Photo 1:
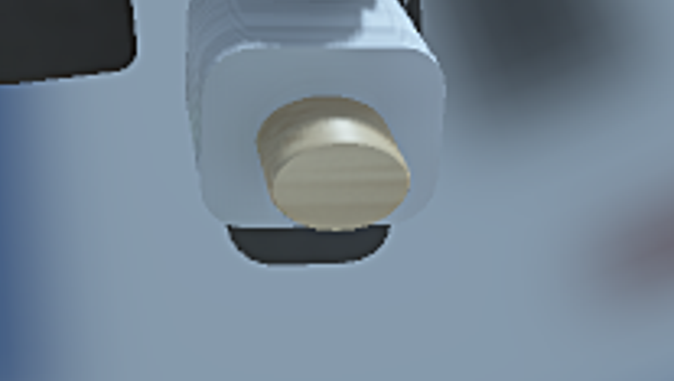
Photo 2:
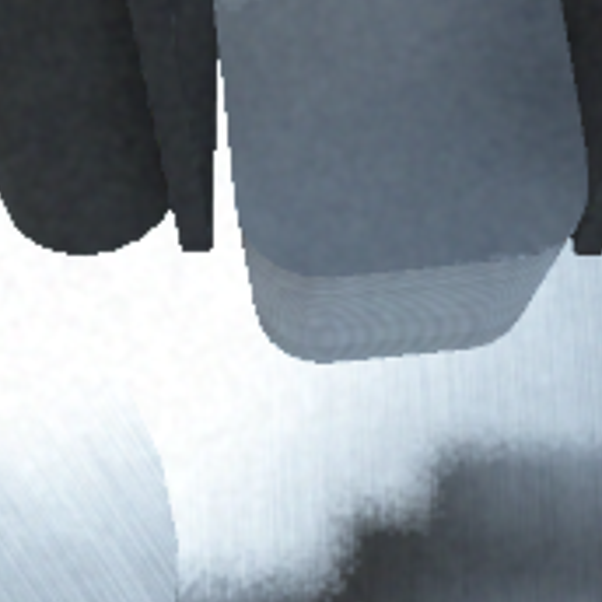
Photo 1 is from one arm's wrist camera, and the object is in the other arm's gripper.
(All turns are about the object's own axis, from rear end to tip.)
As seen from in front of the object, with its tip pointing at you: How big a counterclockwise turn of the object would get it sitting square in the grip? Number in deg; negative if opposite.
6
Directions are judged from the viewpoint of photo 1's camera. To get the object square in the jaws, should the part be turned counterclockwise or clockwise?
Counterclockwise
